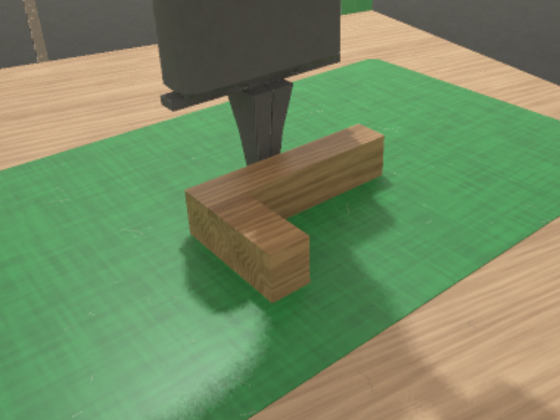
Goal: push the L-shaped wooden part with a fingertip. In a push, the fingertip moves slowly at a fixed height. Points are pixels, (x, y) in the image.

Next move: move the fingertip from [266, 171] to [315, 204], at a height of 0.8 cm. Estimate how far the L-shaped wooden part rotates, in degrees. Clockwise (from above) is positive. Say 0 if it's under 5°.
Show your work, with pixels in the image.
In the image, it goes mostly right.
The center of mass is at [283, 198]. Projected to the push's height, it's at [283, 206].
The push's line passes above the center of mass.
Pushing right, above the center of mass, turns it clockwise.
Answer: 21
